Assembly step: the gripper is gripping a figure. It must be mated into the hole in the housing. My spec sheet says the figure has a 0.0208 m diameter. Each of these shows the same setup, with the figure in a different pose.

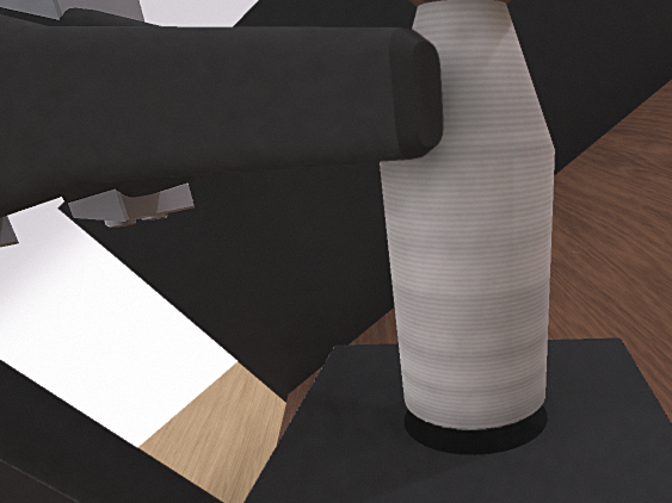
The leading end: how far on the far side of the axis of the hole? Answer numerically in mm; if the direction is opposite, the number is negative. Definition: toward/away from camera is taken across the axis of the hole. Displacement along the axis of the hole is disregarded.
0.0
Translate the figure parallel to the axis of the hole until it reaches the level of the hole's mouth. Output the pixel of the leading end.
[475, 415]

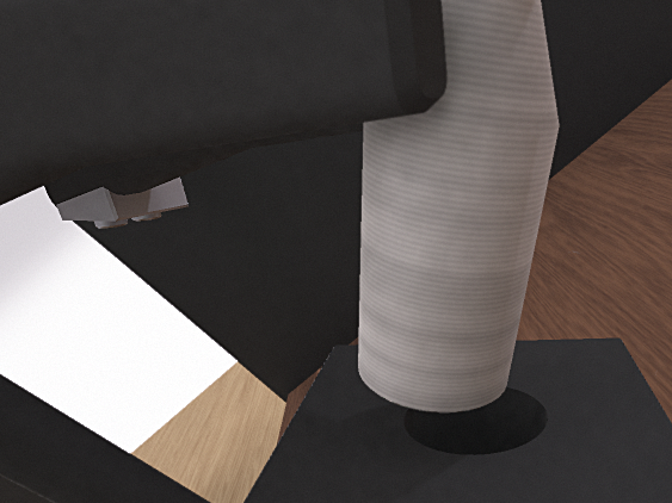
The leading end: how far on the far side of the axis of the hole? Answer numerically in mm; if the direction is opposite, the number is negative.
-2.2
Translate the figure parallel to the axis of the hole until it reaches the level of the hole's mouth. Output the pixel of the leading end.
[437, 425]
